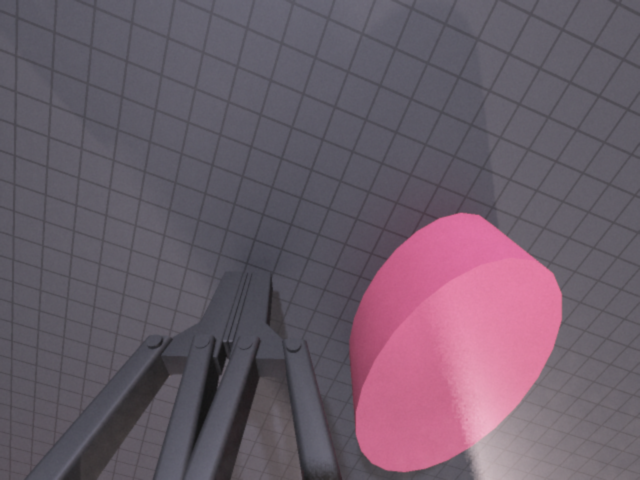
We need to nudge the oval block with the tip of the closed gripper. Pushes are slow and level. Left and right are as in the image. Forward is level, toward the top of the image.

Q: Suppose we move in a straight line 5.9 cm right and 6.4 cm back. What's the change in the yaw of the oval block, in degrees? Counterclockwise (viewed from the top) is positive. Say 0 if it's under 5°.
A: 31
